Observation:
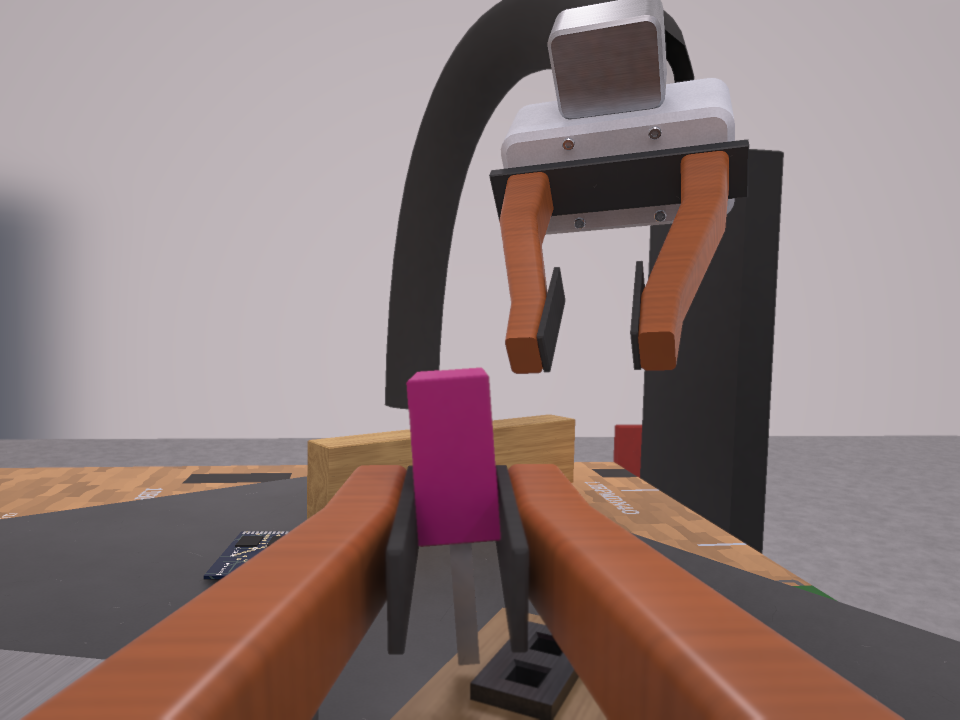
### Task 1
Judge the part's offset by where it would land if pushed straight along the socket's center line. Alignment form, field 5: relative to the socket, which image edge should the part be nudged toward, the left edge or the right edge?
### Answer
Right edge
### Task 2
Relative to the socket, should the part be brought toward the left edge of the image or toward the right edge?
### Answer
It should be brought toward the right edge.
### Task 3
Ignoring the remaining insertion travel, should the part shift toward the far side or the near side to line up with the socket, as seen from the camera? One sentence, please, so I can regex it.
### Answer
It should shift toward the far side.
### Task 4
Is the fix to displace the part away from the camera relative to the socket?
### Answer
Yes
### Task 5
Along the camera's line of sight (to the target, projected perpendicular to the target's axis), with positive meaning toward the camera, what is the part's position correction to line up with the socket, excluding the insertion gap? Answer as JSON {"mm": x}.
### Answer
{"mm": -3.9}
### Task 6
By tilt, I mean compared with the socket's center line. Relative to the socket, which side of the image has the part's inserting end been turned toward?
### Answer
Right
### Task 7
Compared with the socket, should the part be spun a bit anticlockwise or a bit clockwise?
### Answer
clockwise
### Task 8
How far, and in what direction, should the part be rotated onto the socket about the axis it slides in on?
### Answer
26 degrees clockwise
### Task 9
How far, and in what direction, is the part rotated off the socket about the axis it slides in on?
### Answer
26 degrees counterclockwise
